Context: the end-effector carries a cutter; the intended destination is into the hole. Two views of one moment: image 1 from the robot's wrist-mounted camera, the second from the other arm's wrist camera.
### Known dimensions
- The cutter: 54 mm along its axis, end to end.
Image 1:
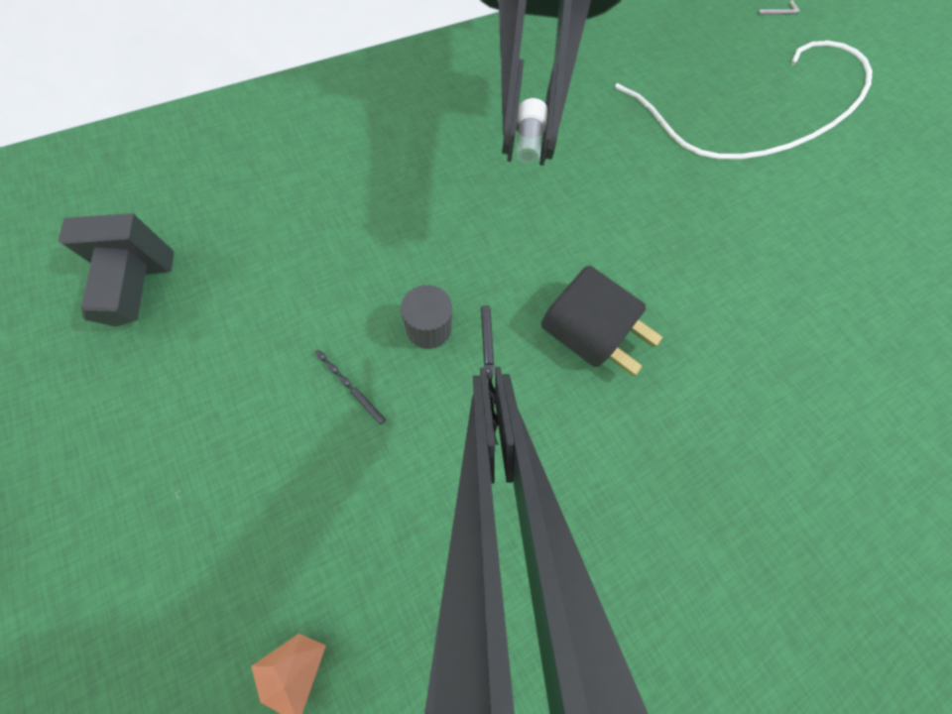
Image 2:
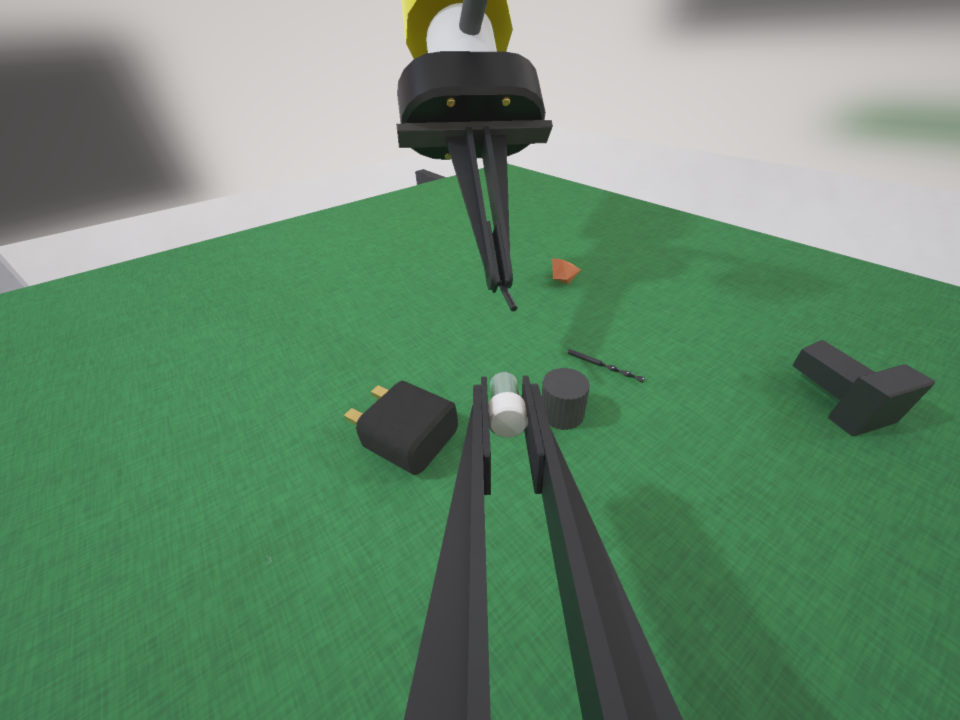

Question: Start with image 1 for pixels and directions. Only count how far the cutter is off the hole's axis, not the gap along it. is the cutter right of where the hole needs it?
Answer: no
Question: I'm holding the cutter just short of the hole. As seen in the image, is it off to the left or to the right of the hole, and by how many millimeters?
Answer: To the left, 10 mm
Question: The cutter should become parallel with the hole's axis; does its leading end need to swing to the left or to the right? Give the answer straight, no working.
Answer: right
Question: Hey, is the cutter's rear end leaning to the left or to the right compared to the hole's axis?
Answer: right
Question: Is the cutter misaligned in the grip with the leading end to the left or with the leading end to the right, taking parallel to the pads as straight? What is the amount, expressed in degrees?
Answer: 0.0°
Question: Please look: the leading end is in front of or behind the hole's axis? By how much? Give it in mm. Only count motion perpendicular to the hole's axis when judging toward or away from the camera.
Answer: 0 mm
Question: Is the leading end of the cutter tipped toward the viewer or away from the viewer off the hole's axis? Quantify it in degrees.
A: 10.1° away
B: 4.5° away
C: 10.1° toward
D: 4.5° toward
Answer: B
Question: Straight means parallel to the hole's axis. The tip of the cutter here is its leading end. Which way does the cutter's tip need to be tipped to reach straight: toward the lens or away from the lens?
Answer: Toward the lens, by 4.5°.
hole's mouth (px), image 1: [527, 156]
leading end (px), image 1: [485, 306]
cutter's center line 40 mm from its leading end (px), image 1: [491, 407]
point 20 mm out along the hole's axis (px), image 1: [523, 197]
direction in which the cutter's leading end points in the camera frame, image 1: [-0.05, -0.96, 0.29]
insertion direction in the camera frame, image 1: [0.12, -0.97, 0.21]
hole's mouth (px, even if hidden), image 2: [503, 382]
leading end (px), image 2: [514, 308]
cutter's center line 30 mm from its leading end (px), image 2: [501, 284]
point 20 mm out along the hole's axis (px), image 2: [500, 355]
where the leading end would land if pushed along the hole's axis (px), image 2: [530, 383]
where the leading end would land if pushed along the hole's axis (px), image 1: [503, 154]
